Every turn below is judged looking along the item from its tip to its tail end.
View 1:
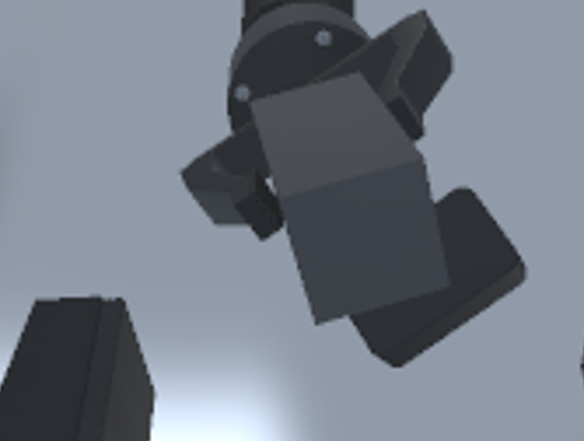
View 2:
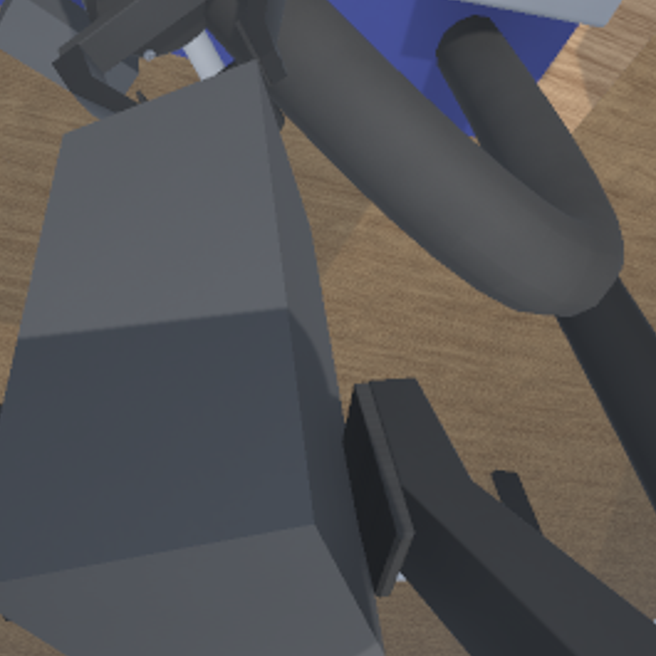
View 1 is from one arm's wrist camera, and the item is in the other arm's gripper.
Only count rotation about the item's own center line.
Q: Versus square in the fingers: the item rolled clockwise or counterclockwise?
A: Clockwise
